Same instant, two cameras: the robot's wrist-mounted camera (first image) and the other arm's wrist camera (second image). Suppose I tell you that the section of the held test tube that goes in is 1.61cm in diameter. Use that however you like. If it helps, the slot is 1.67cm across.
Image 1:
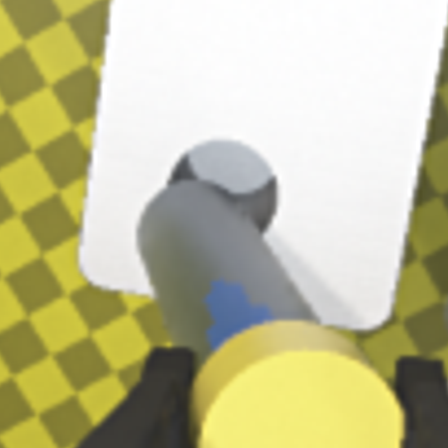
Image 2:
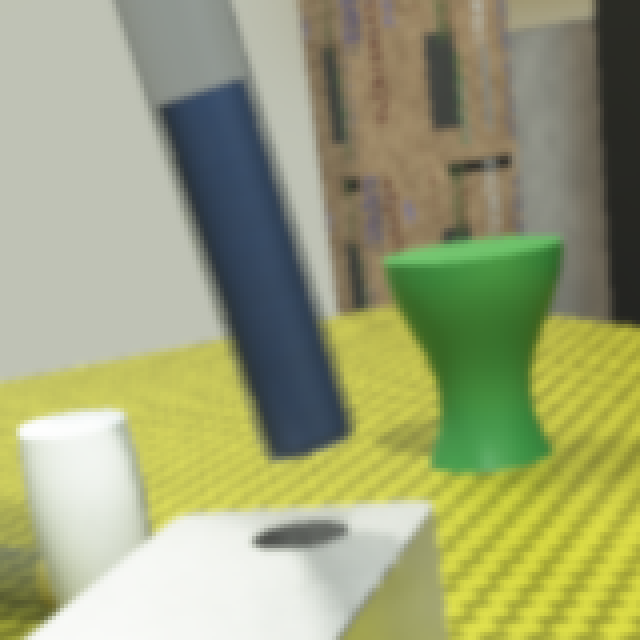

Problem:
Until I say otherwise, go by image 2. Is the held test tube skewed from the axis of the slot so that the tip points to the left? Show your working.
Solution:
Tip at (311, 445)
50 mm back along its center line: (211, 126)
If it were straight, that would be at (265, 114)
The difference has a component of 54.7 px to the left
At about 6.68 px/mm, that's 54.7 / 6.68 = 8.2 mm
Its tail end leans asin(8.2 / 50) = 9° that way, so its tip points to the right
Final answer: No
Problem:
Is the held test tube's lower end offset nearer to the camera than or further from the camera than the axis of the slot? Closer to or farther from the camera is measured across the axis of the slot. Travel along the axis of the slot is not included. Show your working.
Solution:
Tip at (311, 445), slot at (299, 535)
Gap along the axis ≈ 13.9 mm
Pushed straight in, it lands at (323, 527)
Its miss has a component of 3.8 px further from the camera
Scale that way ≈ 1.6 px/mm
Offset = 3.8 / 1.6 = 2.4 mm
Final answer: Further
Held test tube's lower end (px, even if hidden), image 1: (192, 234)
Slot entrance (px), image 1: (222, 195)
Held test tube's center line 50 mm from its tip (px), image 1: (236, 321)
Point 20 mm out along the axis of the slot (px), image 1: (215, 222)
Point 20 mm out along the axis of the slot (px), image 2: (281, 414)
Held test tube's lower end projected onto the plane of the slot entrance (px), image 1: (198, 214)
